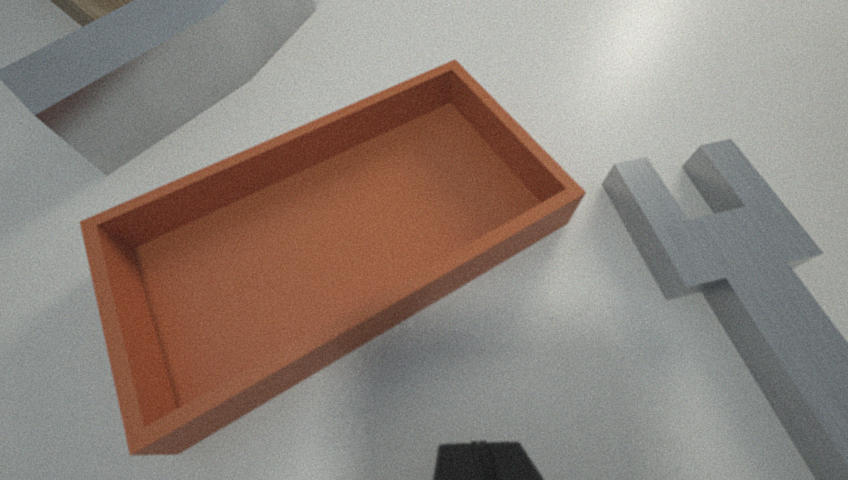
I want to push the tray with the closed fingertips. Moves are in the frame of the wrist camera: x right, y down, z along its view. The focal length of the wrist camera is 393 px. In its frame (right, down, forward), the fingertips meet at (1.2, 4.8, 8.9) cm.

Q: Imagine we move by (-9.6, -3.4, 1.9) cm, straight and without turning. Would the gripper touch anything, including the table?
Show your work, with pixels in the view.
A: Path of the gripper's tip: (478, 454) to (118, 292)
Height above the table: 1.3 cm to 1.5 cm
After 4.2 cm, a finger hits the tray at (275, 370).
Answer: Yes

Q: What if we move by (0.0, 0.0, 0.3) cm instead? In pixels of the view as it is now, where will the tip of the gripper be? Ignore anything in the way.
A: (476, 447)

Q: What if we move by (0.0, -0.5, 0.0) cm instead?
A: (478, 434)

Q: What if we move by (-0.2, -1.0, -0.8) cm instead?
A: (472, 424)
